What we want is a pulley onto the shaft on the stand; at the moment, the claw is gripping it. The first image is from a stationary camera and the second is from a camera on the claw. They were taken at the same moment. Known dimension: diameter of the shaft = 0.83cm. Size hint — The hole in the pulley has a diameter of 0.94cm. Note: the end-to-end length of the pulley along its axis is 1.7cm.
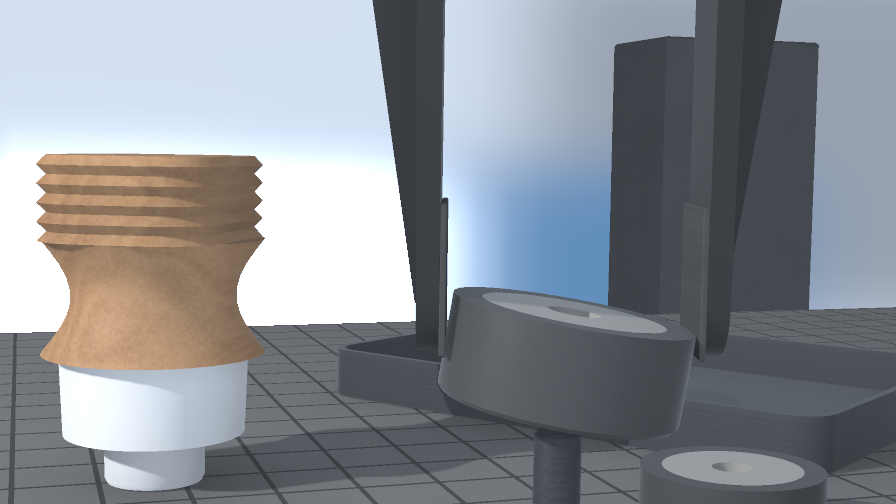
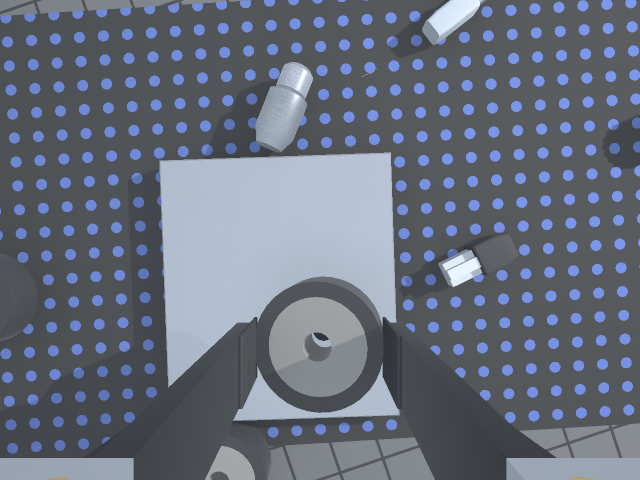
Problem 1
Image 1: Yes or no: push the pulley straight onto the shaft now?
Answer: No. Swing the pulley's rear end 9° to the left, pivoting on its leading end. Then push it straight on.
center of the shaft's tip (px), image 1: [557, 430]
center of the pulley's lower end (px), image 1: [556, 406]
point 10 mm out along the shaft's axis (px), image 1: [559, 373]
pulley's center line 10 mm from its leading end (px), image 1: [567, 350]
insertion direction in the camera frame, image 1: [-0.01, 1.00, 0.08]
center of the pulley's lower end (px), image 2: [324, 334]
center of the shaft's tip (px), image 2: [323, 330]
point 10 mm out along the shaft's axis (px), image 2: [324, 337]
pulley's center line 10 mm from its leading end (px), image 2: [320, 341]
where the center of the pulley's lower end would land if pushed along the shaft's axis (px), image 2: [324, 331]
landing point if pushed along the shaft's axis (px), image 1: [556, 429]

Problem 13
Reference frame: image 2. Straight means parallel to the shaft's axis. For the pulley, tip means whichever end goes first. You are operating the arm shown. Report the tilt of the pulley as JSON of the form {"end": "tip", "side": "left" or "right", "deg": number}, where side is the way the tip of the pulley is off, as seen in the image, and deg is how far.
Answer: {"end": "tip", "side": "right", "deg": 9}
